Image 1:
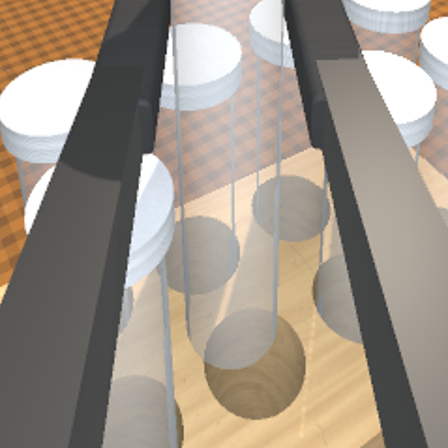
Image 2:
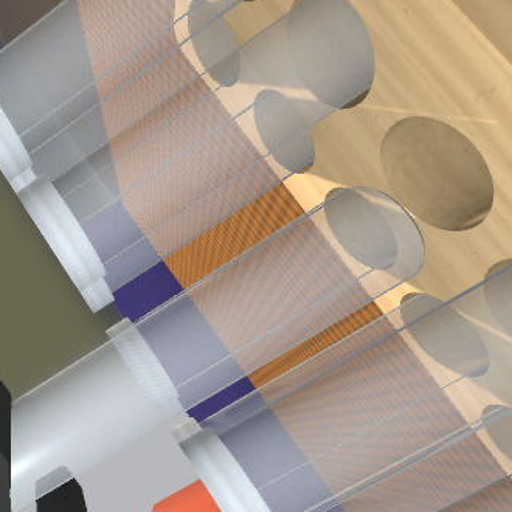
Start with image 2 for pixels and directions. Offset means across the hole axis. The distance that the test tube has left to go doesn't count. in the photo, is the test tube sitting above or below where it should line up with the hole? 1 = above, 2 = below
2
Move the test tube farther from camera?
No
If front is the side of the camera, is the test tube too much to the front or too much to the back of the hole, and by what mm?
Too much to the back, 4.1 mm.
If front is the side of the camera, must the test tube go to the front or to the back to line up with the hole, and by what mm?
To the front, 4.1 mm.
